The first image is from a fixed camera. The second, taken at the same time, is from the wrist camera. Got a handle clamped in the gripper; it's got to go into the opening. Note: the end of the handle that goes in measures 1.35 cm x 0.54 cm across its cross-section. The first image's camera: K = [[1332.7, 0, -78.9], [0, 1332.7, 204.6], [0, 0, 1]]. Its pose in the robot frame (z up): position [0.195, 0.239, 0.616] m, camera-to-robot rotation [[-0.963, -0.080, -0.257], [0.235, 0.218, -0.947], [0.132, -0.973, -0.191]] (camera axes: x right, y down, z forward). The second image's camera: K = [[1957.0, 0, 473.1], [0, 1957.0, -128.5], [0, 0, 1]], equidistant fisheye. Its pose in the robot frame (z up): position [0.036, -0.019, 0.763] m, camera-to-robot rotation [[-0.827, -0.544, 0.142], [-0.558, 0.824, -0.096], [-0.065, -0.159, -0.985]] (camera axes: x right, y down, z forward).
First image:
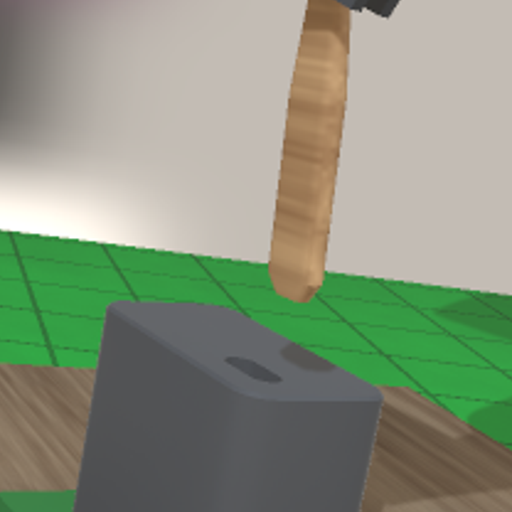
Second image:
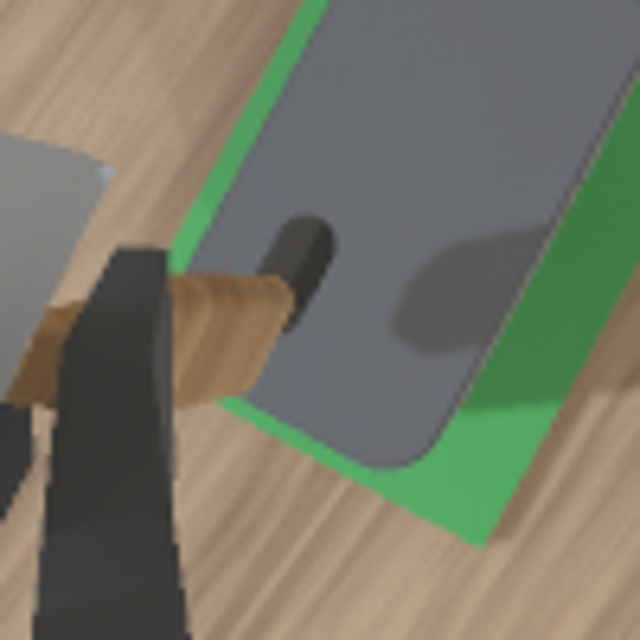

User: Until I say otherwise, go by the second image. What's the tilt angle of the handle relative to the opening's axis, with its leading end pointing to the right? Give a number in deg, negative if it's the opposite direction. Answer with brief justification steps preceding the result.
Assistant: Leading end at [258, 333]
50 mm back along its center line: [125, 348]
If it were straight, that would be at [151, 378]
The difference has a component of 25.9 px to the left
At about 12.08 px/mm, that's 25.9 / 12.08 = 2.1 mm
Its tail end leans asin(2.1 / 50) = 2° that way, so its leading end points to the right
So: 2
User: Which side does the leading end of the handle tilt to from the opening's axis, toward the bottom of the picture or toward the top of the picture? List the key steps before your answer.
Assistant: Leading end at [258, 333]
50 mm back along its center line: [125, 348]
If it were straight, that would be at [151, 378]
The difference has a component of 29.3 px toward the top of the picture
At about 12.29 px/mm, that's 29.3 / 12.29 = 2.4 mm
Its tail end leans asin(2.4 / 50) = 3° that way, so its leading end points toward the bottom of the picture
So: down
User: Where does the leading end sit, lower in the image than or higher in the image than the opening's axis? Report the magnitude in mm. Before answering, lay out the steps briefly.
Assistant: Leading end at [258, 333], opening at [289, 275]
Gap along the axis ≈ 16.7 mm
Pushed straight in, it lands at [284, 323]
Its miss has a component of 47.9 px toward the bottom of the picture
Scale that way ≈ 8.73 px/mm
Offset = 47.9 / 8.73 = 5.5 mm
So: 5.5 mm lower
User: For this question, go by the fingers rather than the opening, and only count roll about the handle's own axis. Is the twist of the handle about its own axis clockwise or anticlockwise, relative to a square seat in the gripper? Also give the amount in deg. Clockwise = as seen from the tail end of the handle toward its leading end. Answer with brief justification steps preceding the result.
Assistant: Across its leading end, its midline runs from [242, 367] to [275, 300]
Square in the fingers, that would run from [257, 371] to [260, 296]
So it's rolled about 24° clockwise
So: 24° clockwise
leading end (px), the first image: [292, 297]
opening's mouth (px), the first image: [253, 369]
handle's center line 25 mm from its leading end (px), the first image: [308, 170]
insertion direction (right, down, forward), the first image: [-0.13, 0.97, 0.19]
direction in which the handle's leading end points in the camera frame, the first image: [-0.07, 0.98, 0.19]
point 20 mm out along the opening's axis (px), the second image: [258, 283]
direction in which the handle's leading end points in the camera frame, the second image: [0.11, 0.21, 0.97]
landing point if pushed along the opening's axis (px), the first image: [276, 378]
